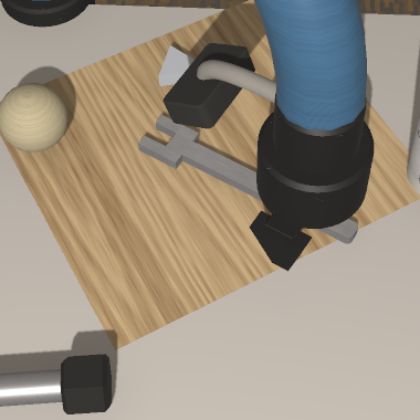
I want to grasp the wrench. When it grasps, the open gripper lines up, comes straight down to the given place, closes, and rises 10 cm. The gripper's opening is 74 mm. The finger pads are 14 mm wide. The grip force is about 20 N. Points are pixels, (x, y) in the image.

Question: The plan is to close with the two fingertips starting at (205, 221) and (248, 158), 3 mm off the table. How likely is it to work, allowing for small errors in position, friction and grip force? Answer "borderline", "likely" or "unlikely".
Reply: likely
